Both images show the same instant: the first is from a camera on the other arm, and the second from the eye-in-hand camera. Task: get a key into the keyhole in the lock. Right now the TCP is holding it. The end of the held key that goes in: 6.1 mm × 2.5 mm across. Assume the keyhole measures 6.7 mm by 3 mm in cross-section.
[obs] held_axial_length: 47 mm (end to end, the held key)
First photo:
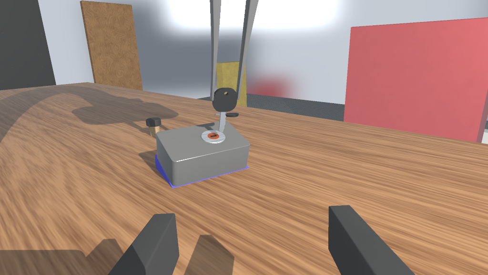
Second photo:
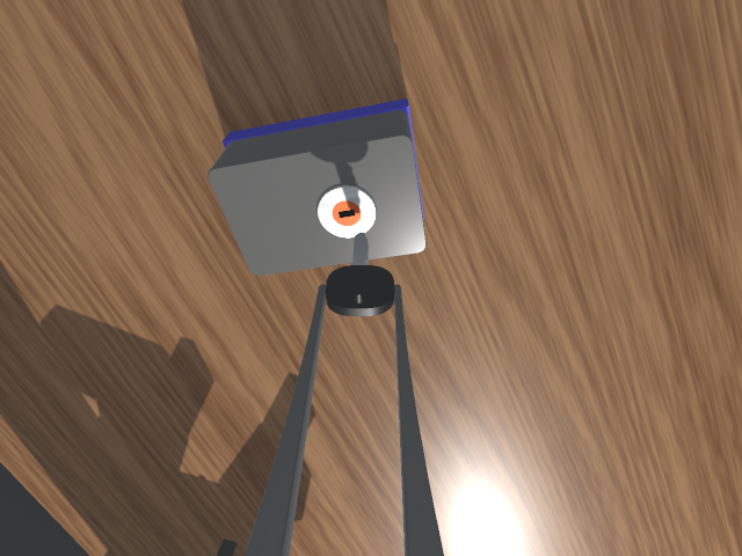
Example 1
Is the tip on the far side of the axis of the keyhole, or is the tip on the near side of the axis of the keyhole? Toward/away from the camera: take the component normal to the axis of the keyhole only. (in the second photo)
far side
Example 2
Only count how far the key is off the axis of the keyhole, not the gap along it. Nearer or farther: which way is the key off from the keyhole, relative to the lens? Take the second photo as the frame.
Farther
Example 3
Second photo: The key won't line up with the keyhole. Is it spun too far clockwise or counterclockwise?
It's spun 10° too far clockwise.
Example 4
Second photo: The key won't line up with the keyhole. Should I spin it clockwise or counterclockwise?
Spin it 10° counterclockwise.
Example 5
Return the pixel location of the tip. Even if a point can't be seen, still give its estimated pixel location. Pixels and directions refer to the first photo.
(221, 131)
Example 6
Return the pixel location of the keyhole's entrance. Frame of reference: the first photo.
(213, 136)
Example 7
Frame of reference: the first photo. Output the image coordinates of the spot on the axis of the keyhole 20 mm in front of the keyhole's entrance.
(214, 118)
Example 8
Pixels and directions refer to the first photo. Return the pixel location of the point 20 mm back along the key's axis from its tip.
(223, 114)
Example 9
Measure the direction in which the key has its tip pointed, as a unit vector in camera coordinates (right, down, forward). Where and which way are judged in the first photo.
[-0.13, 0.85, 0.50]
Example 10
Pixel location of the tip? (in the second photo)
(362, 234)
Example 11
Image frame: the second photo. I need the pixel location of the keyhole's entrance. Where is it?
(346, 213)
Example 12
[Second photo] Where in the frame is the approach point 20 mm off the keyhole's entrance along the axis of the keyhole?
(343, 240)
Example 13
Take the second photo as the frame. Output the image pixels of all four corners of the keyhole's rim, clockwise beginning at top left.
(338, 211), (353, 209), (355, 215), (339, 218)
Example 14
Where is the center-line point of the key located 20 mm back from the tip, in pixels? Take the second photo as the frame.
(361, 263)
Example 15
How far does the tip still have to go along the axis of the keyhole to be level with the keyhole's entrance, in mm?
7.6 mm
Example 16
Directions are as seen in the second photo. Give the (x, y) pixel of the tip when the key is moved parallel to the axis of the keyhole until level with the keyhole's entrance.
(362, 225)
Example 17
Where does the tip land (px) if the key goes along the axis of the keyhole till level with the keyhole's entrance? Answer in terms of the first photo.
(220, 138)
